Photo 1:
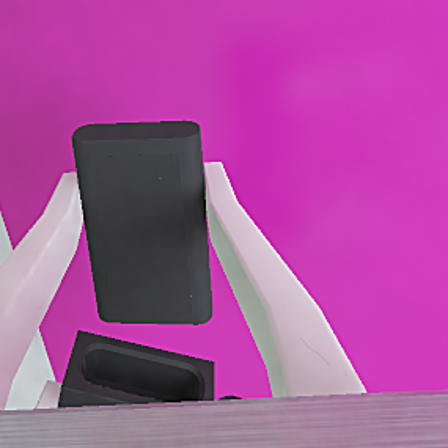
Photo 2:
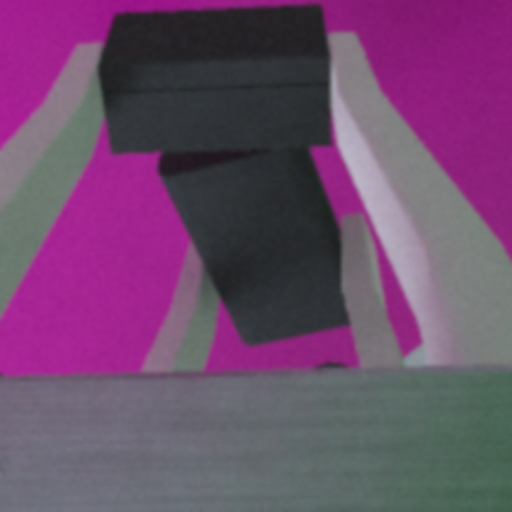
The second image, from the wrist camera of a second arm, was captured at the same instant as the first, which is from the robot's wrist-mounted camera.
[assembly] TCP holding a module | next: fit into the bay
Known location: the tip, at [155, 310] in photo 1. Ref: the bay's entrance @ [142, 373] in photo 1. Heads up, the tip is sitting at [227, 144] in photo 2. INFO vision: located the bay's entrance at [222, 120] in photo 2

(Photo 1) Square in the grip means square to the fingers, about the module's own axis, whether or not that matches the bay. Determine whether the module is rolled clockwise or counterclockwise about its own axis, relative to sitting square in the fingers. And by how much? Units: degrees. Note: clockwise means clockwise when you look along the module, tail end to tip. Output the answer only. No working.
clockwise, 6°

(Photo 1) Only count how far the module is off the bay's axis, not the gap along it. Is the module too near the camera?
No

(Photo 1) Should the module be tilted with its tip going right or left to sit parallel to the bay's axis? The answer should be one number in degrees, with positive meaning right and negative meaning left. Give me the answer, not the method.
-15

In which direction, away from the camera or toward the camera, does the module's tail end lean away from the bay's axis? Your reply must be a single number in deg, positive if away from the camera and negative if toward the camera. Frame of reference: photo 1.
+1

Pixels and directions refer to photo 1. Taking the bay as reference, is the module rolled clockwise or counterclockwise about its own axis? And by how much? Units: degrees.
0°
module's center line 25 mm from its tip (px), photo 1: [148, 248]
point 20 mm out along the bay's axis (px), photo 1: [152, 329]
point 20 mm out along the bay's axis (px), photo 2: [228, 186]
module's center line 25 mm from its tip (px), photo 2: [257, 214]
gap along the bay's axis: 16.2 mm
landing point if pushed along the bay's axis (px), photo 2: [222, 92]
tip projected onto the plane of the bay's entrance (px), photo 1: [147, 345]
